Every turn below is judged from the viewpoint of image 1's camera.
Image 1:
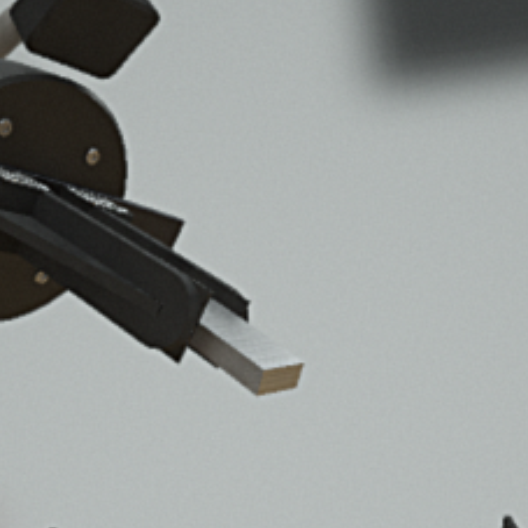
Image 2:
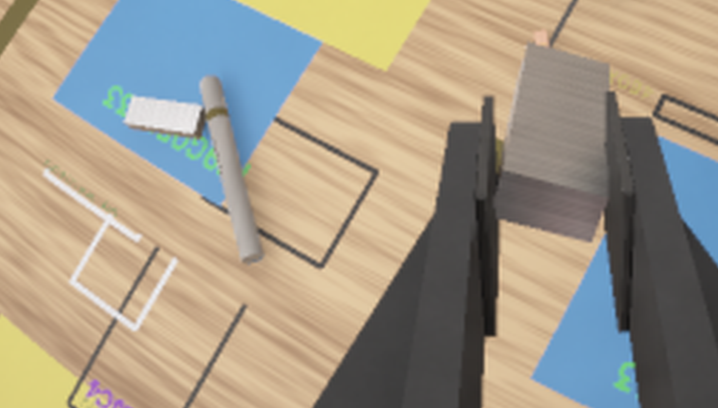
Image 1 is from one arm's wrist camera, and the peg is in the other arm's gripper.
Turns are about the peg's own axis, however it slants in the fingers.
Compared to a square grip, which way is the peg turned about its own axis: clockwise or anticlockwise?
anticlockwise
